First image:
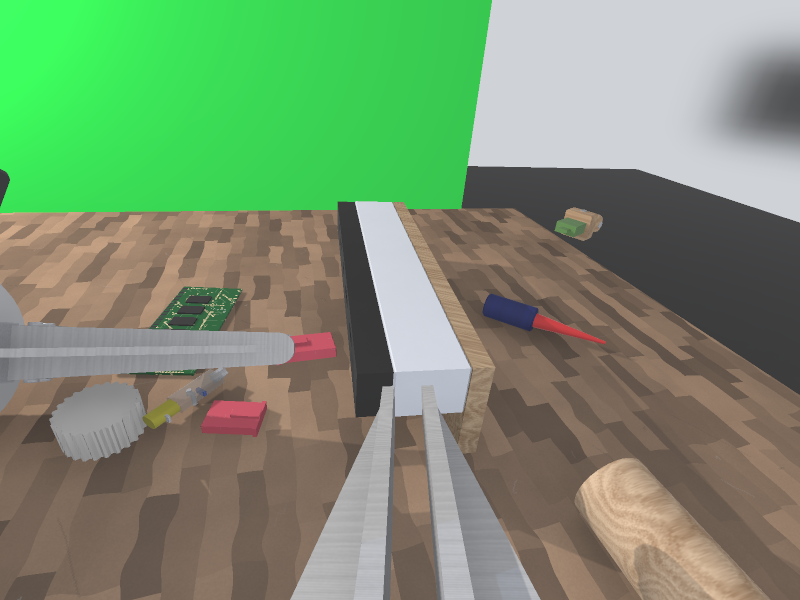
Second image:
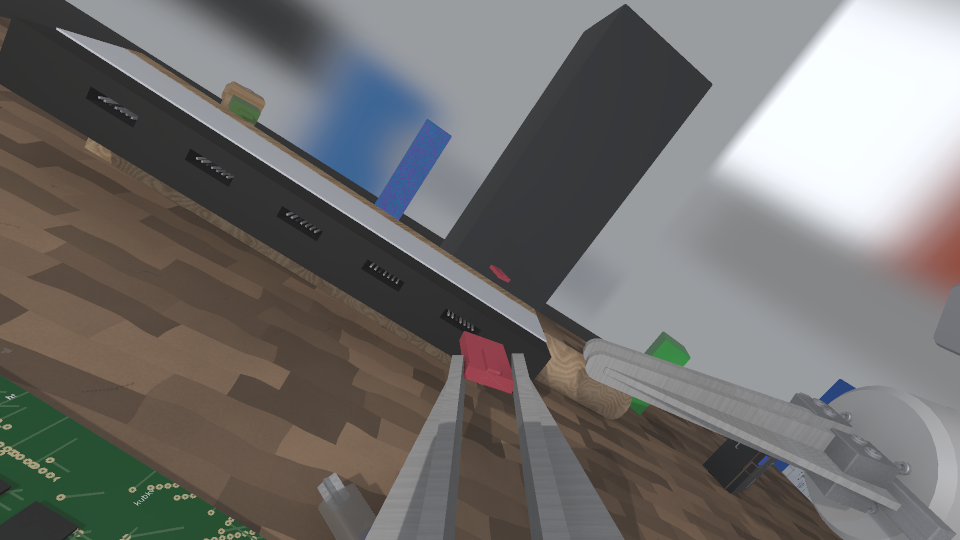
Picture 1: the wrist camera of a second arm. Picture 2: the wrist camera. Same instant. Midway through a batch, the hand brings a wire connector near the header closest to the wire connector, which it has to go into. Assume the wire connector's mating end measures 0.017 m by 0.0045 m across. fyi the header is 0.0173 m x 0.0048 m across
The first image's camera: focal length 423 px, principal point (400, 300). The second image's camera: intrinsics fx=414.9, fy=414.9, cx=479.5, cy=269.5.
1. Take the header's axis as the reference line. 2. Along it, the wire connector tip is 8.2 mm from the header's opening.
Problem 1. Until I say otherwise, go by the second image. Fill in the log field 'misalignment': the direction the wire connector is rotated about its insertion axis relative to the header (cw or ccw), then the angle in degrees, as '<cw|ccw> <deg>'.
ccw 10

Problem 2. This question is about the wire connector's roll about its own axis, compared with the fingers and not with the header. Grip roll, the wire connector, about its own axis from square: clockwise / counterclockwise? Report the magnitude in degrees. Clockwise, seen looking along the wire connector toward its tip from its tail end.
27° clockwise

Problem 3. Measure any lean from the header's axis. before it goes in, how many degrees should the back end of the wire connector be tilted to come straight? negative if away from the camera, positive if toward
+4°

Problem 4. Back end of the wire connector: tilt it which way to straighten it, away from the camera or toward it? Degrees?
Toward the camera, 4°

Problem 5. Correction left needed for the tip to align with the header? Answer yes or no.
yes

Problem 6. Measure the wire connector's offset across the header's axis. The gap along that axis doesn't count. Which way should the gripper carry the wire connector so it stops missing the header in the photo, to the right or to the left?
It should carry it to the left.

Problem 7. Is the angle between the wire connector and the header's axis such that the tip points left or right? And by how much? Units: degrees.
6° left

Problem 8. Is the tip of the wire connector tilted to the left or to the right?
The tip is tilted to the left.

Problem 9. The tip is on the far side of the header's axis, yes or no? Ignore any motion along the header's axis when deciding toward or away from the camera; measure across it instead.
yes

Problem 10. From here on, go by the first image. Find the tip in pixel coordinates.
(333, 343)

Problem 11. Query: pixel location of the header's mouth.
(350, 333)

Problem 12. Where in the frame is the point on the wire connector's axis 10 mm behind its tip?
(311, 346)

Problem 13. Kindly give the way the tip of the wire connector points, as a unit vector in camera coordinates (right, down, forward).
[0.96, -0.08, 0.28]

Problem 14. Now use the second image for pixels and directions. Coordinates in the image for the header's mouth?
(460, 323)

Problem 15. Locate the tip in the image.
(481, 342)

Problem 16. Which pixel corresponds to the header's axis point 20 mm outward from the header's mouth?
(458, 345)

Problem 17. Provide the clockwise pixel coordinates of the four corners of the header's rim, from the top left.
(446, 308), (481, 330), (474, 339), (439, 317)

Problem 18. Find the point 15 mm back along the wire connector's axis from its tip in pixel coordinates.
(486, 362)

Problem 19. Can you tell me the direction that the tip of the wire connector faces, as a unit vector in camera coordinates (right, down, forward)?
[-0.12, -0.34, 0.93]

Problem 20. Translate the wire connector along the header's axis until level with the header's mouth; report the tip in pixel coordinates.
(480, 333)

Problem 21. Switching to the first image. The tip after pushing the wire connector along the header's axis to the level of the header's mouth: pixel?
(351, 343)

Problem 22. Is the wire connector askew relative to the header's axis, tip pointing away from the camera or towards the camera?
away

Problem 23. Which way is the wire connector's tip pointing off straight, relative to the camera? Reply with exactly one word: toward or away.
away
